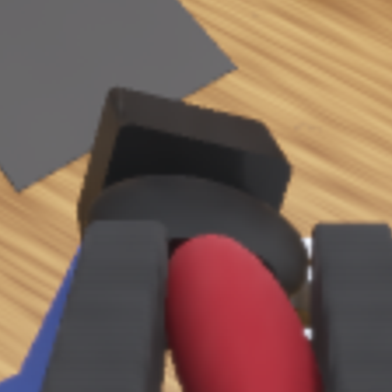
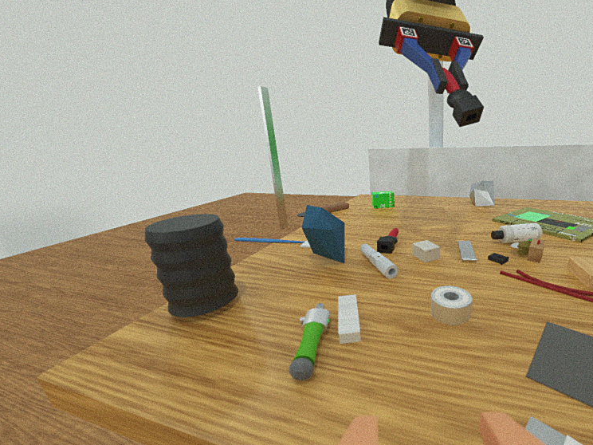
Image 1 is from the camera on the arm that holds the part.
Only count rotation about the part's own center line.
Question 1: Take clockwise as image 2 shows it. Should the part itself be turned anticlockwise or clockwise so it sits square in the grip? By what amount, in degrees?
Clockwise, 16°
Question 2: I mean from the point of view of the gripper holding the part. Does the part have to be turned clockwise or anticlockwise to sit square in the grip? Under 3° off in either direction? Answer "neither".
Anticlockwise
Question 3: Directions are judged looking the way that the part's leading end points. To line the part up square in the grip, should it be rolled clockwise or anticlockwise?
Anticlockwise
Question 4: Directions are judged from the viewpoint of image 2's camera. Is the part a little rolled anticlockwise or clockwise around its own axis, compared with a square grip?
Anticlockwise
